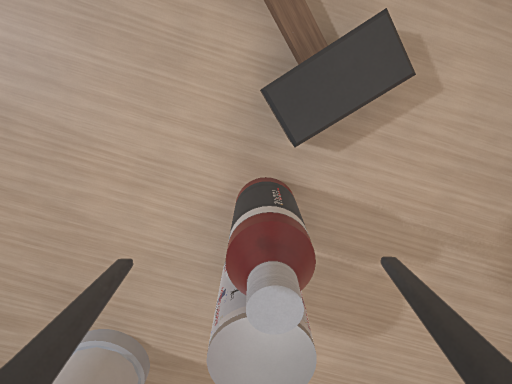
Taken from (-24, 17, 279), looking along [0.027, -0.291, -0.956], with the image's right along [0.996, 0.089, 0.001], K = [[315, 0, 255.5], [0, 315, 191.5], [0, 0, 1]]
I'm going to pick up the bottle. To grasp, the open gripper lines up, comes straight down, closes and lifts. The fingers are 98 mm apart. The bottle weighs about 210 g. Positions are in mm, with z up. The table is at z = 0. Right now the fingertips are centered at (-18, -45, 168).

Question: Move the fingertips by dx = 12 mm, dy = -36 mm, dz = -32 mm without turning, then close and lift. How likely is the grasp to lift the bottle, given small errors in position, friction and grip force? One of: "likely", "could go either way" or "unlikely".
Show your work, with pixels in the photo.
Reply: Open fingertips: (179, 293) and (365, 292)
Their height above the table: 136 mm
Way in: clear.
The fingers overlap it by 15 mm from their tips.
Width at the pads: 27 mm
Once gripped, the pads press on it head-on.
Weight: about 210 g
Center of mass: (268, 234), 3 mm horizontally from the middle of where it's gripped
The pads can hold that.
Answer: likely
